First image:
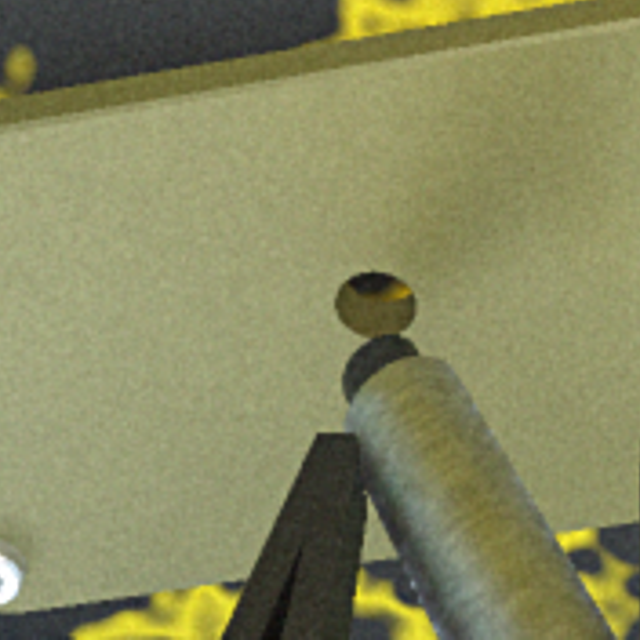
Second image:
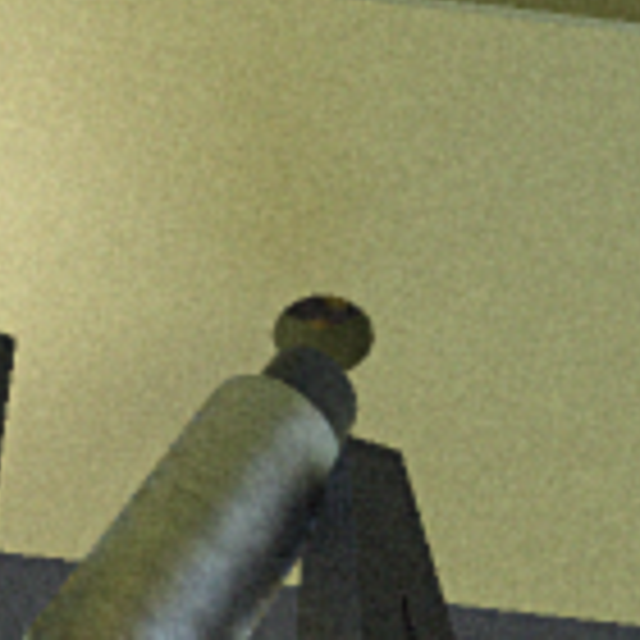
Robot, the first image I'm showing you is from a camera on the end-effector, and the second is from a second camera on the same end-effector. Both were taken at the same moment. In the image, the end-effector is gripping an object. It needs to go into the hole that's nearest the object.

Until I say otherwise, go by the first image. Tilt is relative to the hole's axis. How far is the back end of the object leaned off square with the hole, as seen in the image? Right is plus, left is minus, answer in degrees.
26°
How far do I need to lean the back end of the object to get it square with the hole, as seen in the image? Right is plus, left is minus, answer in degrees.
-26°
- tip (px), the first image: (379, 369)
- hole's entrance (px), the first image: (375, 305)
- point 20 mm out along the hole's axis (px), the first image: (331, 543)
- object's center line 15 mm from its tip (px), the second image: (177, 581)
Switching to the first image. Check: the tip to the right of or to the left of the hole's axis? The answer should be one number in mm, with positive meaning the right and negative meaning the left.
1
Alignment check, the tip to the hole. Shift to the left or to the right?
left
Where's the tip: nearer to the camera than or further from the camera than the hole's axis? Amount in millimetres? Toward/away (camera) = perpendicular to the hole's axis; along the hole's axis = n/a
further, 1 mm
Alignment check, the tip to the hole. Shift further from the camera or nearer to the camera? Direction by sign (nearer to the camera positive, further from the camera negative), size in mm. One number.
1
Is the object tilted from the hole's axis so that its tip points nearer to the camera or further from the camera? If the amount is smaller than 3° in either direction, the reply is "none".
further
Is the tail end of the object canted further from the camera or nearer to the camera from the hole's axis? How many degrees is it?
nearer, 10°
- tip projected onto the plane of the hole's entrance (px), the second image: (314, 319)
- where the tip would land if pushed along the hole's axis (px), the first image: (388, 316)
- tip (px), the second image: (314, 389)
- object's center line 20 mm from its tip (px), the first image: (493, 578)
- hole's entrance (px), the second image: (323, 335)
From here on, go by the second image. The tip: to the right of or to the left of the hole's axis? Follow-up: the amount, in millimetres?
left, 1 mm
